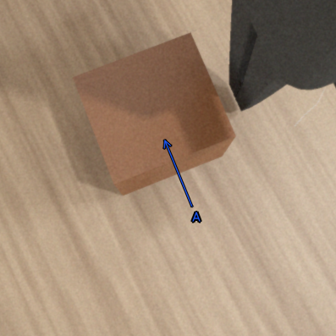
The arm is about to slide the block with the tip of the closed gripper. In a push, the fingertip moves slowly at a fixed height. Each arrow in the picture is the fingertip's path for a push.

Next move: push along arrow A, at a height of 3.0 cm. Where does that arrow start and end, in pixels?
From (191, 206) to (164, 140)

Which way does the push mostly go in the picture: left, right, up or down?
up

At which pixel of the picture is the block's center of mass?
(154, 120)

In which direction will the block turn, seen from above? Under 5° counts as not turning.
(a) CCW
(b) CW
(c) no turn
c
